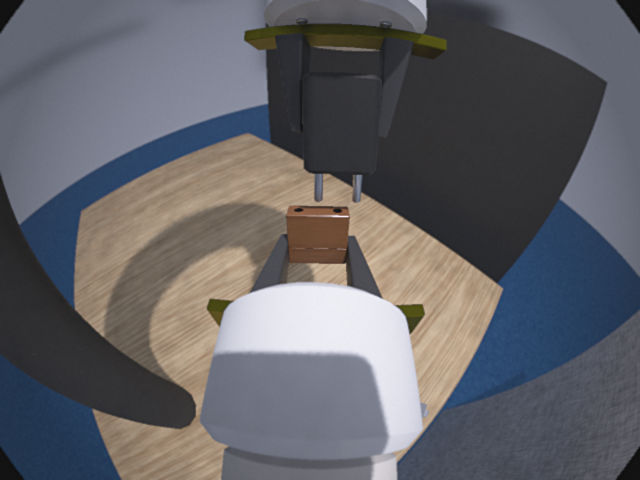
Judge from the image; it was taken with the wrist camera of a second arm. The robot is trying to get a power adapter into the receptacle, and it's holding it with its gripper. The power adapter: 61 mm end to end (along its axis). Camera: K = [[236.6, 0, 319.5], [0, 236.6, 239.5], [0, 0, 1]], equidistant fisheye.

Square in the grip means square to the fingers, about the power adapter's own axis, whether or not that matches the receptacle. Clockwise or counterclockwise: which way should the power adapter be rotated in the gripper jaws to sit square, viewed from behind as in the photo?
Clockwise

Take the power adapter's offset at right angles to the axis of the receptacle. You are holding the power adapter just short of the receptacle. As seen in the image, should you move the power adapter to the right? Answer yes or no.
No

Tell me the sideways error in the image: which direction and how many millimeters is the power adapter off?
Right, 9.3 mm

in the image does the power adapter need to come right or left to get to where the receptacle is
left

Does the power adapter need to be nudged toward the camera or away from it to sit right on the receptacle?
Toward it
